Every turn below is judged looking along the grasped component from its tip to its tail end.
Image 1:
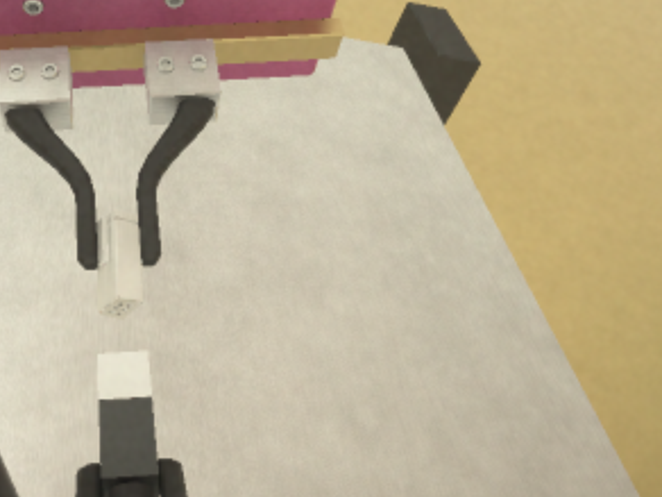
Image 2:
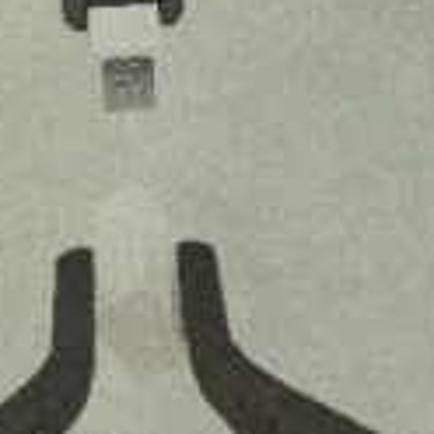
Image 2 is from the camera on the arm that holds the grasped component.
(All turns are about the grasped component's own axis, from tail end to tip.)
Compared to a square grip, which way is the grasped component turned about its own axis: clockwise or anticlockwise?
Clockwise
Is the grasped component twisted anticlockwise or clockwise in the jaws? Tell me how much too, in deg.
31 degrees clockwise
